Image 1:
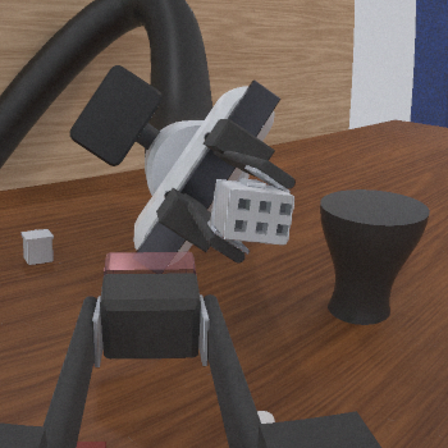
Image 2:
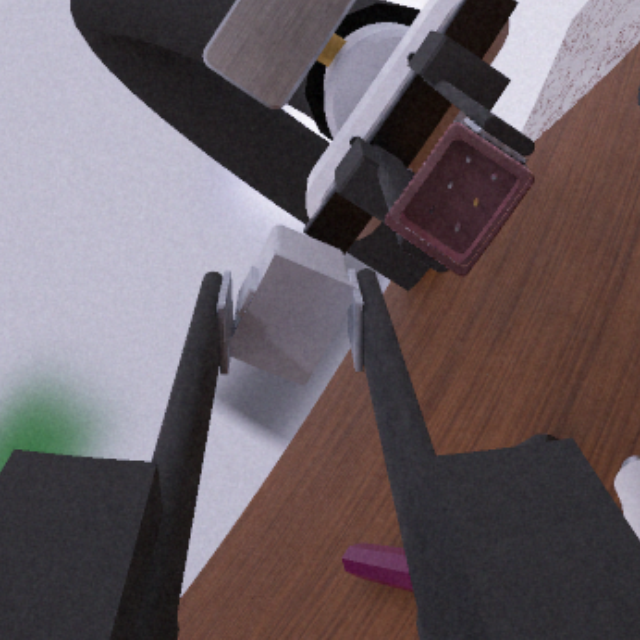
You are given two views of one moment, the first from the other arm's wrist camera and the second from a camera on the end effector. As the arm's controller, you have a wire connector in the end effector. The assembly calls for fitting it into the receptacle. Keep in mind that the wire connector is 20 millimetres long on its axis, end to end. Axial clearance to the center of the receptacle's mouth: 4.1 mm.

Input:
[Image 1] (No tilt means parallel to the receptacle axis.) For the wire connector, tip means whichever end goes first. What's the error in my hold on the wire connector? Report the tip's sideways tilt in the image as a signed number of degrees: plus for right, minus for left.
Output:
4.7°
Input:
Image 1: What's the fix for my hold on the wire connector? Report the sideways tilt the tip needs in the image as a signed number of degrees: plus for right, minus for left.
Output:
-4.7°
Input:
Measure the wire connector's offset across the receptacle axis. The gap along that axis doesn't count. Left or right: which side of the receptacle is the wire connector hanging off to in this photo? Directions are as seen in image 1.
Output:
right
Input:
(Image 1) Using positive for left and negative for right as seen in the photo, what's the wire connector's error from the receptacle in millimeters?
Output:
-33.1 mm
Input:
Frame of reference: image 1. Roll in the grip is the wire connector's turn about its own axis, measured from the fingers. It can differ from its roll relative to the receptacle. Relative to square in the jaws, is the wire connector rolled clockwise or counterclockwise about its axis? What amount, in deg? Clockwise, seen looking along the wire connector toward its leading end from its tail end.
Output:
clockwise, 26.2°
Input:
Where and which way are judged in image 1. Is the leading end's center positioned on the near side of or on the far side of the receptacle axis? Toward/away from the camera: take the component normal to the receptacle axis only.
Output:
near side
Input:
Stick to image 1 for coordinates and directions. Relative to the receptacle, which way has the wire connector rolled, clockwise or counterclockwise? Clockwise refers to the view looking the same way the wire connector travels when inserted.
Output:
counterclockwise
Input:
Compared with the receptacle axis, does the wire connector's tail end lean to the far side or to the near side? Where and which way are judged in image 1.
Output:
far side
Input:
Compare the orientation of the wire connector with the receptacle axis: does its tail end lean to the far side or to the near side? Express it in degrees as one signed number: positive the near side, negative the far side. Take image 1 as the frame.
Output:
-16.4
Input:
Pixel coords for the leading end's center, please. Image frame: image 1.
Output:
[259, 217]
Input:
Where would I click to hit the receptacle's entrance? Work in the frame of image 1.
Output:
[150, 280]
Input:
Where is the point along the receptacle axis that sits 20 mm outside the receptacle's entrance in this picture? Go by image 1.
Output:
[149, 245]
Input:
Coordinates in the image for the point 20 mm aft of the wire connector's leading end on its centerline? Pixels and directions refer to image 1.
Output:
[244, 206]
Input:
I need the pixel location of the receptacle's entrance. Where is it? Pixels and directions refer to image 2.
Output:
[459, 201]
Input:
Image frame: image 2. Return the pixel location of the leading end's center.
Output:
[289, 278]
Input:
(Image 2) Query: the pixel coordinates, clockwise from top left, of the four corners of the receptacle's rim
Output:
[456, 135], [522, 180], [461, 265], [396, 220]
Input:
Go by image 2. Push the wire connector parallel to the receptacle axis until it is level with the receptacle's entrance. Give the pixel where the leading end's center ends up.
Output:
[294, 274]
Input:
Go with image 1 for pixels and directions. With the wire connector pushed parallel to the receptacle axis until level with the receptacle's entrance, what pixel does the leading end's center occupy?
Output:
[262, 224]
